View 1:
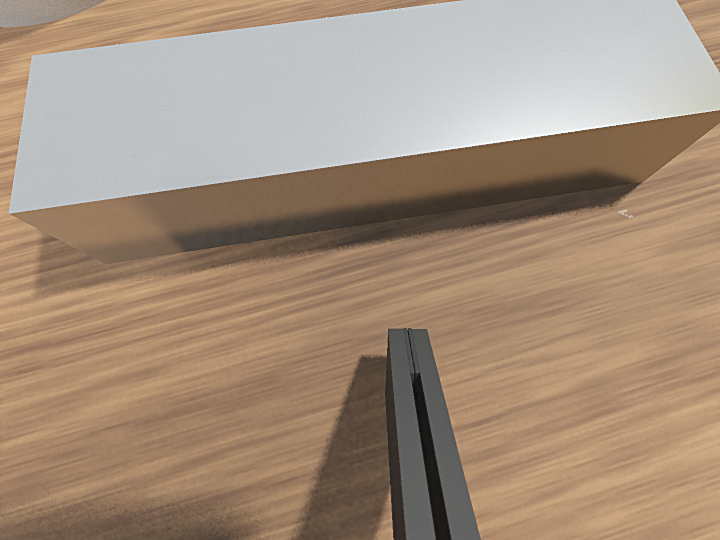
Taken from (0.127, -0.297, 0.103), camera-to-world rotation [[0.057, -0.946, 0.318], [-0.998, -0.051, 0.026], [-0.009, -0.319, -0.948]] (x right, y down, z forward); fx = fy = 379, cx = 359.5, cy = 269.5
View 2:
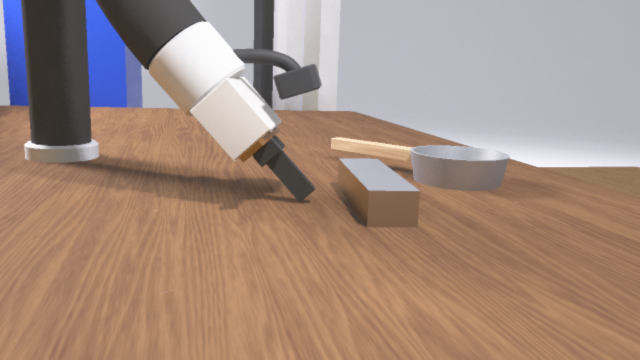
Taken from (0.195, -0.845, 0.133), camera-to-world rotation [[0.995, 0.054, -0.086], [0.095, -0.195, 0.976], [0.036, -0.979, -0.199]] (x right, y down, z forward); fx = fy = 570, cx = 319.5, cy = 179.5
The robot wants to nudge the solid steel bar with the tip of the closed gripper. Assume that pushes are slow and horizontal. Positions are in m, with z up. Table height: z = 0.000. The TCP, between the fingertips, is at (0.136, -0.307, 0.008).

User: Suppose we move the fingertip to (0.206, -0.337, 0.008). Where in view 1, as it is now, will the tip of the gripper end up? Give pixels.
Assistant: (512, 131)

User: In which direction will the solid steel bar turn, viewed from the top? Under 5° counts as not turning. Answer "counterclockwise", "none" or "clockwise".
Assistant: counterclockwise
